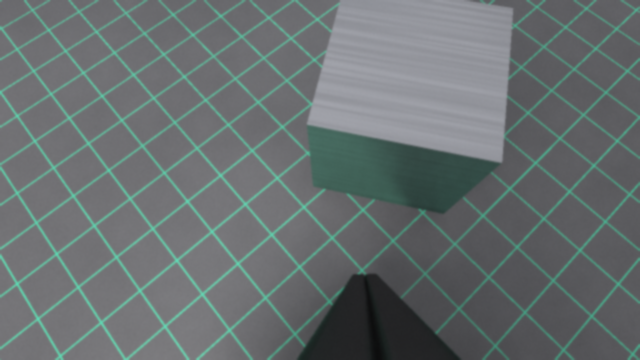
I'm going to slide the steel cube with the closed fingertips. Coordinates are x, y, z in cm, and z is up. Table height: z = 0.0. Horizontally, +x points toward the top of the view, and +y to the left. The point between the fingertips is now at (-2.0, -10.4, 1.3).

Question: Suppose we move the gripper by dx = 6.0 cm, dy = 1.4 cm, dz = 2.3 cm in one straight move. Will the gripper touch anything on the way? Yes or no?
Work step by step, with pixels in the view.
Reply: Path of the gripper's tip: (364, 281) to (316, 65)
Height above the table: 1.3 cm to 3.6 cm
After 3.4 cm, a finger hits the steel cube at (351, 162).
Answer: Yes
